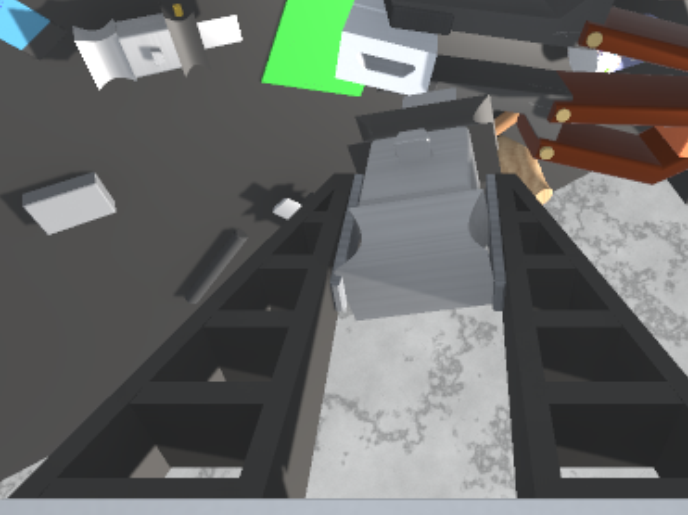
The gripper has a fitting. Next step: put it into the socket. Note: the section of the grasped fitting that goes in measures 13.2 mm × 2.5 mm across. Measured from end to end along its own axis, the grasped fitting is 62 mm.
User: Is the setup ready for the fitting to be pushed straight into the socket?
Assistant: No. Roll the fitting 26 deg clockwise, as seen from its tail end. Move the fitting 12.2 mm left and 1.2 mm closer to the camera. Then guide it straight in.
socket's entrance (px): [385, 66]
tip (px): [430, 95]
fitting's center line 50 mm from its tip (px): [421, 235]
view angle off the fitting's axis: 29 deg
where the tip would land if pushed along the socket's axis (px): [431, 77]
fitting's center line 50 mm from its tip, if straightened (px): [421, 235]
